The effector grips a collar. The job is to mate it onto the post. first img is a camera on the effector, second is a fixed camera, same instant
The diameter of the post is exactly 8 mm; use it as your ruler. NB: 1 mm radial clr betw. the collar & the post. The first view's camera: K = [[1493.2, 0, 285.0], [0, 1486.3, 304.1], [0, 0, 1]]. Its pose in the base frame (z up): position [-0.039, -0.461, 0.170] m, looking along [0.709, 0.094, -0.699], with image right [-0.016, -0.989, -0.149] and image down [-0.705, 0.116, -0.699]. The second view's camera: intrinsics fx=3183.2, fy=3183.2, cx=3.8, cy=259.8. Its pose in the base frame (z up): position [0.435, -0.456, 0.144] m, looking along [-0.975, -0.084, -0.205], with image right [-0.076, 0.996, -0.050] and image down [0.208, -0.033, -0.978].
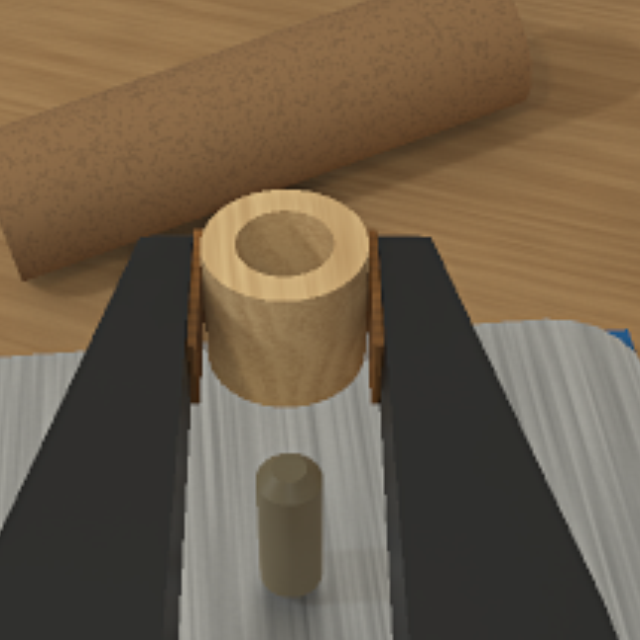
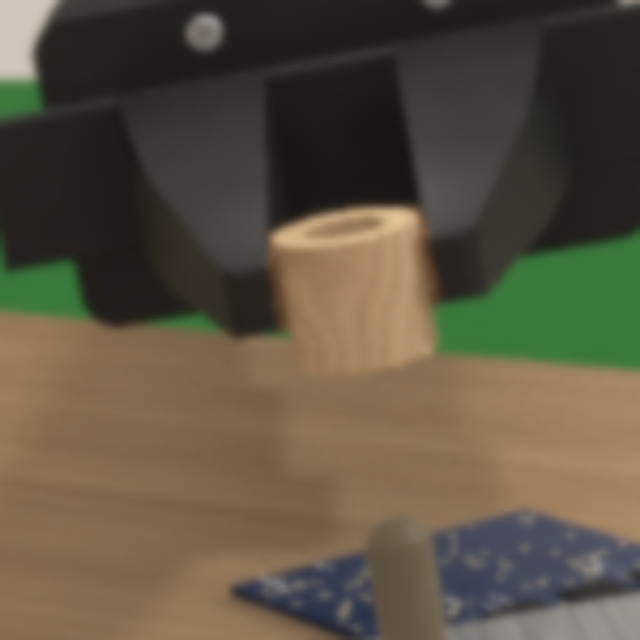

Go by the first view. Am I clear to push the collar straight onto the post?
Yes. It's lined up and straight, so slide it straight on.
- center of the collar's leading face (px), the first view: [286, 351]
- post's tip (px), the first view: [289, 468]
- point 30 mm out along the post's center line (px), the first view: [285, 283]
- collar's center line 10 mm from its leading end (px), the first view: [285, 283]
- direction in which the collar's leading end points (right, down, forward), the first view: [0.01, 0.72, 0.70]
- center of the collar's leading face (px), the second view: [366, 354]
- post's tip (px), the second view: [394, 522]
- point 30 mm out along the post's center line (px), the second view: [353, 278]
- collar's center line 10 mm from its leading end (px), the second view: [352, 273]
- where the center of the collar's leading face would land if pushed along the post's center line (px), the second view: [394, 520]
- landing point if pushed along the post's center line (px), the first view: [289, 472]
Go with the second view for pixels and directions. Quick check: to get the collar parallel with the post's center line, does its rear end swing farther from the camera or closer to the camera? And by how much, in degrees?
0°
